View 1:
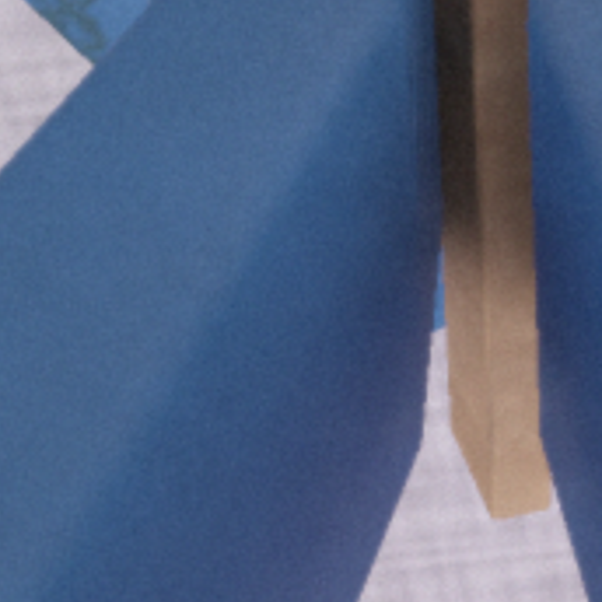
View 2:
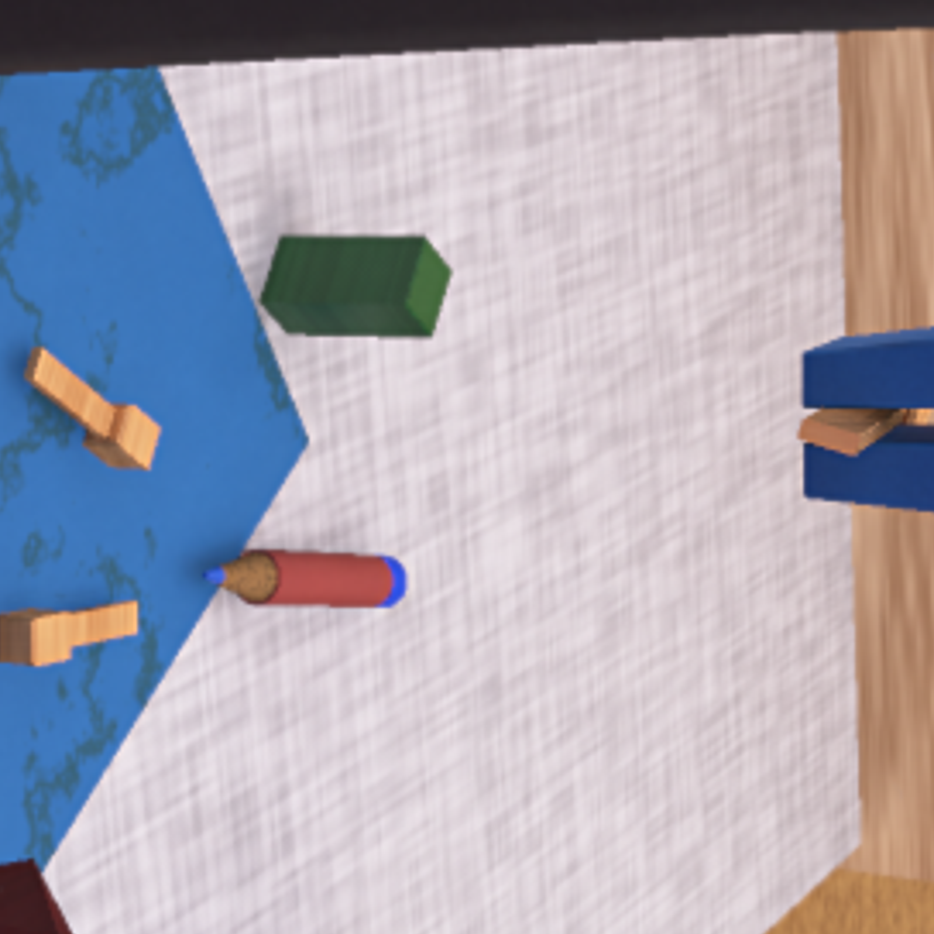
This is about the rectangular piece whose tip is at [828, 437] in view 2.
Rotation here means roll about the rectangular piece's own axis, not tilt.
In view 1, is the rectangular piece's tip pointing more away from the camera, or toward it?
Away
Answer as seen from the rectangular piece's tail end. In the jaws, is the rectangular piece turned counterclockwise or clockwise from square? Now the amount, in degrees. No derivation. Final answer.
Counterclockwise, 18.1°
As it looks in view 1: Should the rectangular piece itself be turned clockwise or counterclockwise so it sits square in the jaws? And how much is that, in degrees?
Clockwise, 18.1°
